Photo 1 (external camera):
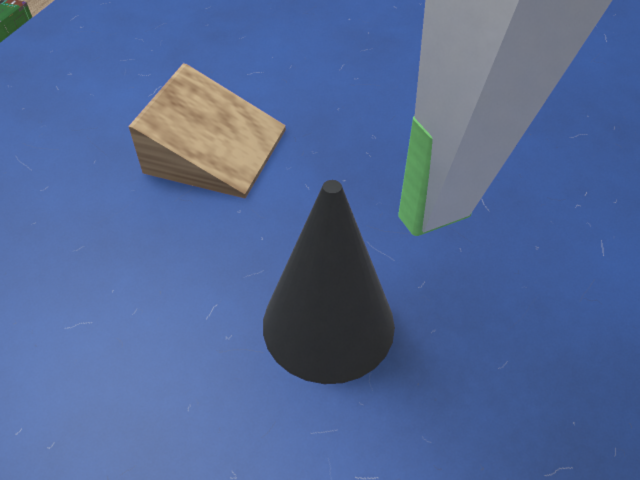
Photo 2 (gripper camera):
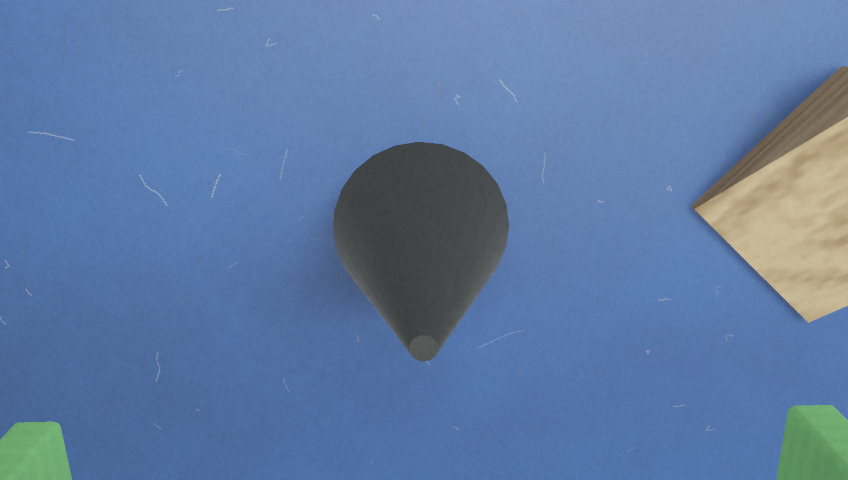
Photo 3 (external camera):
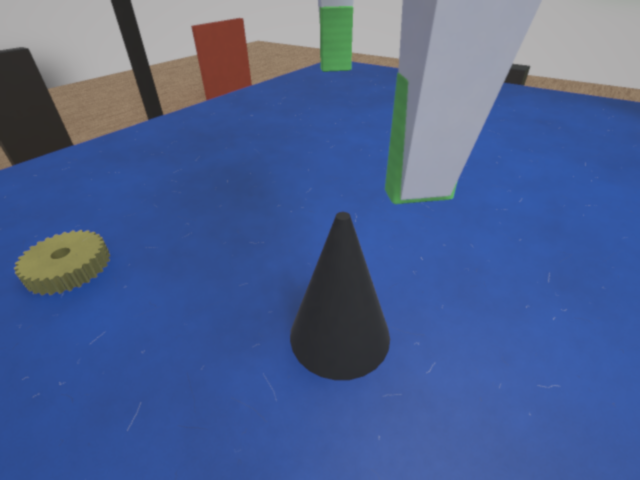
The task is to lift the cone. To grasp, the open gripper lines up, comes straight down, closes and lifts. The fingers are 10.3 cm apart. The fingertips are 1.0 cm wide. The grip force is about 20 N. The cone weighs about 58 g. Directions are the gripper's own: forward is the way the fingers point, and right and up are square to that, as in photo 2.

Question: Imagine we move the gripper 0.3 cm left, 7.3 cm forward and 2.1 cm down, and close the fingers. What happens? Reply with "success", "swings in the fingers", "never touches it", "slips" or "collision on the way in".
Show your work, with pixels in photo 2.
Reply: Open fingertips: [206, 351] and [618, 342]
Their height above the table: 4.6 cm
Way in: clear.
The fingers overlap it by 0.5 cm from their tips.
They meet a corner or a slope.
That's too steep for friction to hold.
Answer: slips
